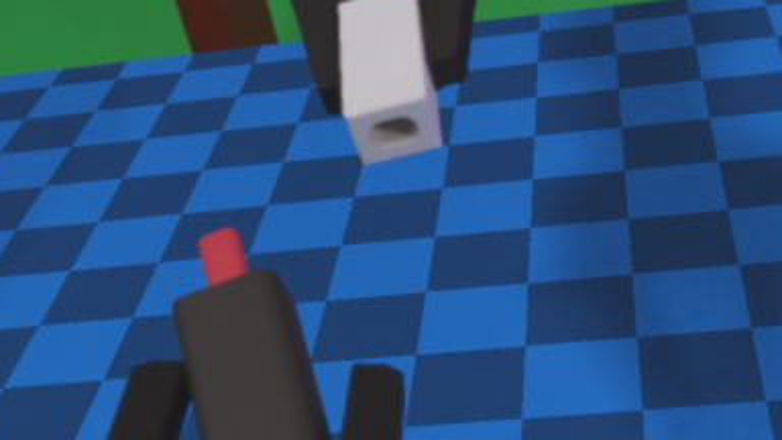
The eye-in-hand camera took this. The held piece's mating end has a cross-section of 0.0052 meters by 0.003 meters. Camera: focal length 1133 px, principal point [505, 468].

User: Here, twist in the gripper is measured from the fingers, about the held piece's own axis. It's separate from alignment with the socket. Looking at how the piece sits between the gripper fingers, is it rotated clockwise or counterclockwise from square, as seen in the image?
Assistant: Counterclockwise
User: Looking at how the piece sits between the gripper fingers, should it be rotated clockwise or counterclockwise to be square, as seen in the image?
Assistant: Clockwise
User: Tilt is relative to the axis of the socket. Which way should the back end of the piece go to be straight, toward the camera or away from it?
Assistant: Toward the camera, by 9°.
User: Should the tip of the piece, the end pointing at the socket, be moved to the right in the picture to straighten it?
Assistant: Yes
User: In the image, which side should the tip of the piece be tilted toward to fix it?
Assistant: Right
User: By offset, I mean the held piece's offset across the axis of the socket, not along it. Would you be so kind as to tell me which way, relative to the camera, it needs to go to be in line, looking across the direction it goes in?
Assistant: Toward the camera
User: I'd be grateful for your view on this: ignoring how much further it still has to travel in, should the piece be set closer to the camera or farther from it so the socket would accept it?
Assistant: closer
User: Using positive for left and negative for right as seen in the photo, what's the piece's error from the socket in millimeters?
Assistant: +21 mm
